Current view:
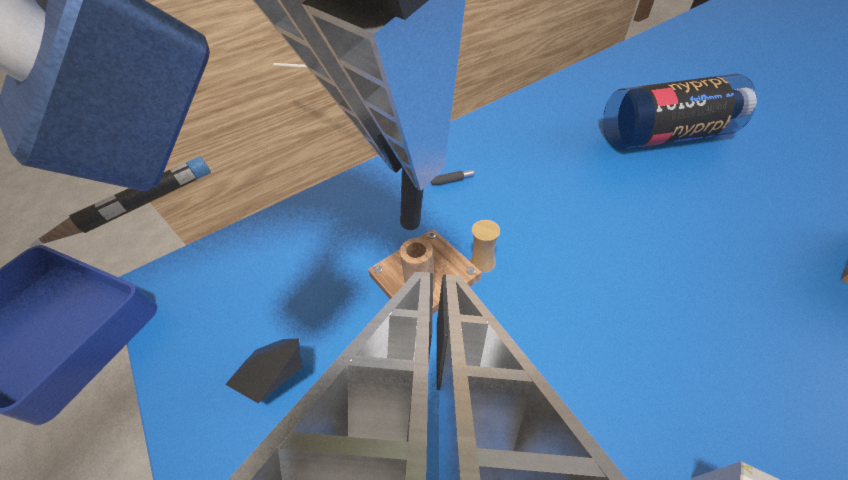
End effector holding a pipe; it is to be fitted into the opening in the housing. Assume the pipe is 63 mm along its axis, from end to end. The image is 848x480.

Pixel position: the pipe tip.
[410, 222]
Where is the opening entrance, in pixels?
[416, 250]
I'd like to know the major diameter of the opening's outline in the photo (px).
20 px
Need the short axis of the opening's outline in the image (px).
15 px
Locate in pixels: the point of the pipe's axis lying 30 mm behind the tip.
[412, 187]
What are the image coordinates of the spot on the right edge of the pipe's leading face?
[420, 221]
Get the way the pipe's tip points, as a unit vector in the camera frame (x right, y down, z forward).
[-0.07, 0.57, 0.82]
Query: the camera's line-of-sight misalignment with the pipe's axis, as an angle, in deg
38°
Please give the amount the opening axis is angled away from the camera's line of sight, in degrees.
39°
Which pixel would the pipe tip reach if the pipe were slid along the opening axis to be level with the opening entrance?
[412, 244]
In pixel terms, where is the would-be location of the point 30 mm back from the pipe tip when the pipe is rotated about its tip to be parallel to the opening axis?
[405, 183]
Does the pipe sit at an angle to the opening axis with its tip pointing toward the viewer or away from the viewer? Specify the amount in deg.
away, 6°
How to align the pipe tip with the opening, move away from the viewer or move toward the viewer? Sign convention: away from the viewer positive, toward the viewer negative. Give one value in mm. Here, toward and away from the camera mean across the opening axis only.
-5.0
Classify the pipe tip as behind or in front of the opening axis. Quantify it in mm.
behind, 5.0 mm
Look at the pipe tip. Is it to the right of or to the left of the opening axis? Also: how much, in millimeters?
left, 1.6 mm
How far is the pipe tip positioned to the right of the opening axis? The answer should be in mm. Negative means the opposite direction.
-1.6
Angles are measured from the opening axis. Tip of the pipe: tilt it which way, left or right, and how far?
7° to the right
